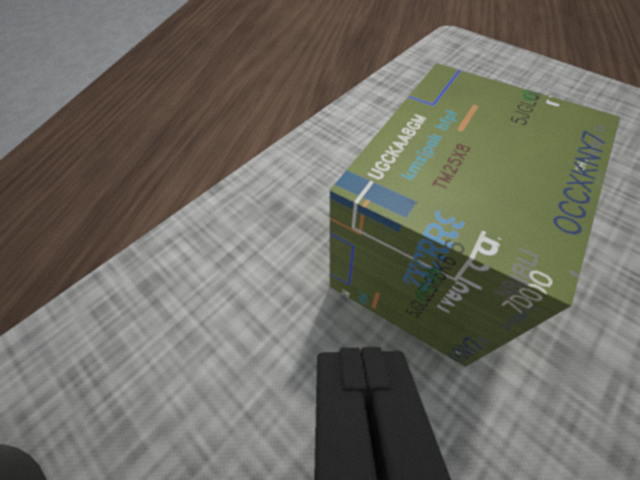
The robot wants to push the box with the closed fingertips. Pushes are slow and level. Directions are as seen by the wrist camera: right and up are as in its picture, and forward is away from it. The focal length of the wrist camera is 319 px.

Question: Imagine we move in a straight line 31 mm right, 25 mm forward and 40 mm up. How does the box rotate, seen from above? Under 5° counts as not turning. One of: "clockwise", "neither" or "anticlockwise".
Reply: neither
